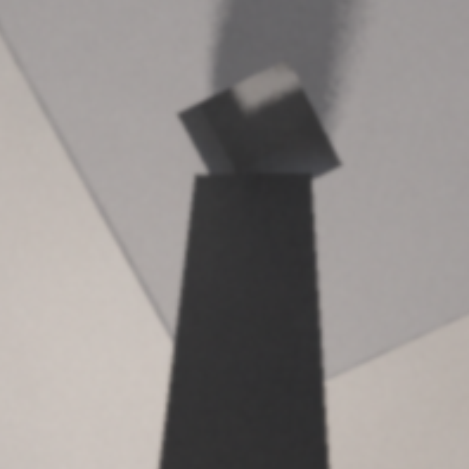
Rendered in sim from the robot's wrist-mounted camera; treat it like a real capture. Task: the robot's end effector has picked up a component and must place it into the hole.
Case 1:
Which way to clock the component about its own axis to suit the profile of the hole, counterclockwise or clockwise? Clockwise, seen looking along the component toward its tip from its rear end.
counterclockwise
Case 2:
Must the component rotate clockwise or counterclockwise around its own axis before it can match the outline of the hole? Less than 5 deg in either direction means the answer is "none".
counterclockwise
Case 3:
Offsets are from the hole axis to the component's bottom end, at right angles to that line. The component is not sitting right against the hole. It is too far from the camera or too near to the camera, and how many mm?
Too far from the camera, by 5.0 mm.
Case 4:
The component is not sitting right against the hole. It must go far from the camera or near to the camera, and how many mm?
Near to the camera, by 5.0 mm.
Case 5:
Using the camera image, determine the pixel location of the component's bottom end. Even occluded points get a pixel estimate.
(253, 228)
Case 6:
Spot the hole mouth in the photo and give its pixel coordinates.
(260, 139)
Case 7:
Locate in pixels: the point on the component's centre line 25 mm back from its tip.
(251, 322)
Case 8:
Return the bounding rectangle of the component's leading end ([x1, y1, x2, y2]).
[194, 173, 312, 283]
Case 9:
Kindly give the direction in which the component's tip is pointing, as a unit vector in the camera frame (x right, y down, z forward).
[-0.02, -0.25, 0.97]
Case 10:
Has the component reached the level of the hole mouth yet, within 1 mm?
no
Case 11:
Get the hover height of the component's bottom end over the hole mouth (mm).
15.5
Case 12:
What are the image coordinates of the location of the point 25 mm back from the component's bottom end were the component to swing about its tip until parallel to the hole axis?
(251, 322)
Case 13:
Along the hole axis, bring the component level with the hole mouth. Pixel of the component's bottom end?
(255, 180)
